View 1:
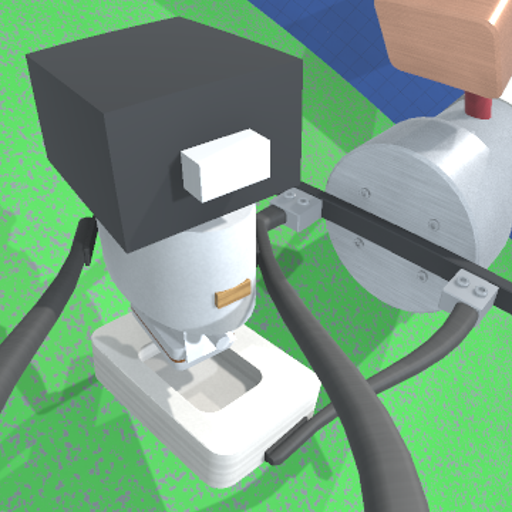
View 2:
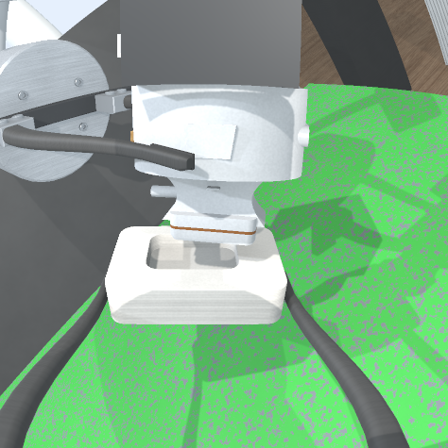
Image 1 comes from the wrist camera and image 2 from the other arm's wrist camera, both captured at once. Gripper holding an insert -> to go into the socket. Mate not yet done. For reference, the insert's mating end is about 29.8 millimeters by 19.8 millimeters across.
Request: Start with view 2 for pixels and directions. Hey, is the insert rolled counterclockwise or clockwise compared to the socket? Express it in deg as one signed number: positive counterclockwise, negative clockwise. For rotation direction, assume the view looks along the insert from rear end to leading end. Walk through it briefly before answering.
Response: Across its leading end, its midline runs from (177, 229) to (254, 235)
Matched to the socket, that would run from (176, 231) to (253, 232)
So it's rolled about 11° clockwise
Answer: -11
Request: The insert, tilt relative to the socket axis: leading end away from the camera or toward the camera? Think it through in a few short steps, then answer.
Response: If it were straight, the insert would be seen about 60° from end-on
It's seen about 67° from end-on
Its rear end leans 67 - 60 = 7° away from the camera, so its leading end points toward the camera
Answer: toward
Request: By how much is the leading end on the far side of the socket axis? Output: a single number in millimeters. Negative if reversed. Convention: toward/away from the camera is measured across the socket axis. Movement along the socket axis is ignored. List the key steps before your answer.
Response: View 2: leading end at (215, 232), socket at (192, 250)
View 1: leading end at (181, 329), socket at (199, 364)
Let g be the gap along the axis, d the offset away from view 2's camera, and s the offset to the right in view 2
s ≈ 8.4 mm
In view 2 it looks 6.7 mm out along the axis: 0.84 g + 0.55 d - 0.02 s = 6.7
In view 1 it looks 10.2 mm out along the axis: 0.72 g - 0.47 d + 0.51 s = 10.2
Solving: g = 8.2 mm, d = 0.0 mm
Answer: 0.0
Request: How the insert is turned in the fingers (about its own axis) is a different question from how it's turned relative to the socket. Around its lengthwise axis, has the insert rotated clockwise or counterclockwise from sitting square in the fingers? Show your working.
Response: Across its leading end, its midline runs from (177, 229) to (254, 235)
Square in the fingers, that would run from (186, 222) to (247, 242)
So it's rolled about 29° counterclockwise
Answer: counterclockwise
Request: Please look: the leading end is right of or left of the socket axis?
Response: right
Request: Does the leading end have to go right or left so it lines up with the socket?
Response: left
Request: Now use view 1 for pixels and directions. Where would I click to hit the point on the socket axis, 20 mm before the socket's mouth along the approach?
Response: (201, 312)
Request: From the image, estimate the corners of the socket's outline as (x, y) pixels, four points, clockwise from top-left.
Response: (131, 352), (191, 320), (269, 376), (208, 418)
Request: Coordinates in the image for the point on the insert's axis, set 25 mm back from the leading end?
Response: (174, 262)
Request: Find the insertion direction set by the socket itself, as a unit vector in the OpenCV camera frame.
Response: [-0.01, 0.85, 0.52]
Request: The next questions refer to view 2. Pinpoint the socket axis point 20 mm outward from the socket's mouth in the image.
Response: (192, 202)
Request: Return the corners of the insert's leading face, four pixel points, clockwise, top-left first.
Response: (183, 220), (255, 225), (252, 246), (171, 239)
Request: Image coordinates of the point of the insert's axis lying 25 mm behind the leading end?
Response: (216, 165)
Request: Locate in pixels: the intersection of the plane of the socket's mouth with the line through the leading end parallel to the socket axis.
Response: (214, 250)
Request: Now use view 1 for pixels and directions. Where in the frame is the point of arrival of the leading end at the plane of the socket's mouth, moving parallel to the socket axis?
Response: (181, 349)
